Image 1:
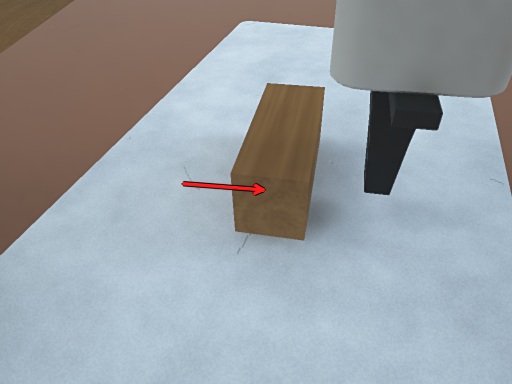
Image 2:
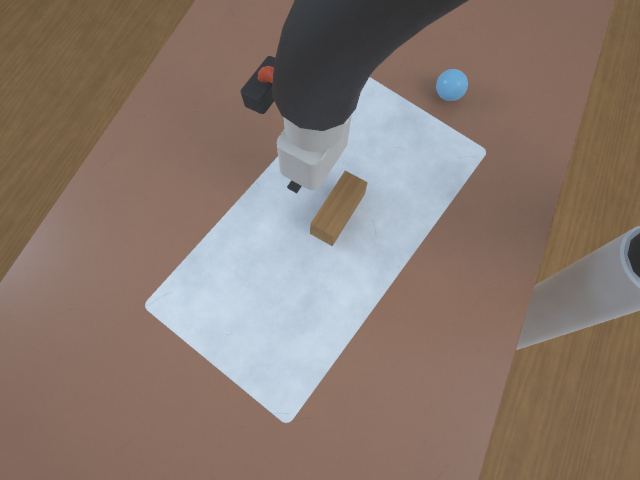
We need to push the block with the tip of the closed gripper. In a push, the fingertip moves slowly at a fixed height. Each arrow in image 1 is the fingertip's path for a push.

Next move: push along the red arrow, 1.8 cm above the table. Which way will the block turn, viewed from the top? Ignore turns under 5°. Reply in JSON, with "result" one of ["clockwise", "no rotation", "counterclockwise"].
{"result": "counterclockwise"}

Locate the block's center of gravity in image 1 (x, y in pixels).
(283, 153)
